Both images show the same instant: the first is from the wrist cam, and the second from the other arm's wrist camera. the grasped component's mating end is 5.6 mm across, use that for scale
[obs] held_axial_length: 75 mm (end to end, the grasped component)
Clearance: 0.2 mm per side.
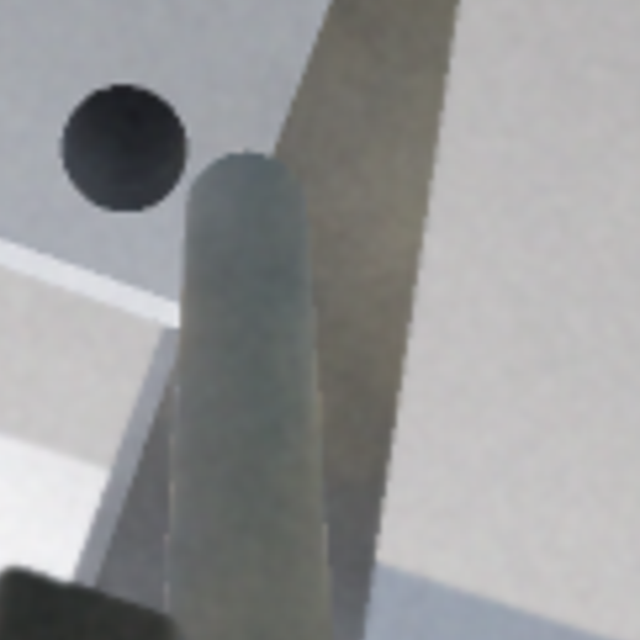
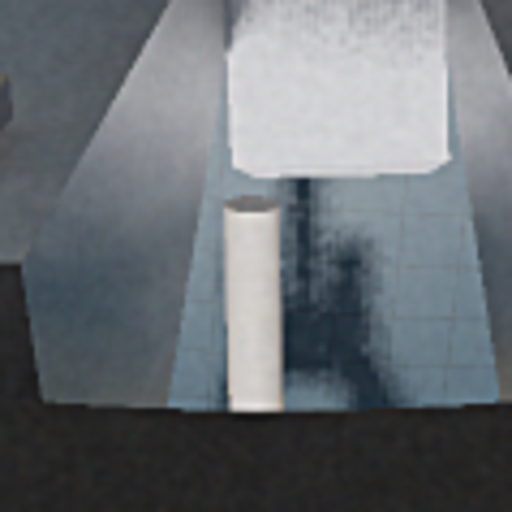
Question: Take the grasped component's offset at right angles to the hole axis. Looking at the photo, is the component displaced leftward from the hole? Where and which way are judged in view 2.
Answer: Yes

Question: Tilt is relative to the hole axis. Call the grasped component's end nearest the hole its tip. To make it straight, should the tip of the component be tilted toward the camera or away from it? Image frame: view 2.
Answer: The tip should be tilted 2.2° toward the camera.

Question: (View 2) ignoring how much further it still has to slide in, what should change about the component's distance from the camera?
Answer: make it closer

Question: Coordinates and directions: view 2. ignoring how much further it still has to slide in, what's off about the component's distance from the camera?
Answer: it's too far

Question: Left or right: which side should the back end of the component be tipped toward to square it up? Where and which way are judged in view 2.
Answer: Right

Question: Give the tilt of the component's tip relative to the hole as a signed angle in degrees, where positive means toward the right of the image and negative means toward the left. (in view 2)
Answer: +1.8°

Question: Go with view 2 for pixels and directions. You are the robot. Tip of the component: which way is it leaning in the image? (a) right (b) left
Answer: a
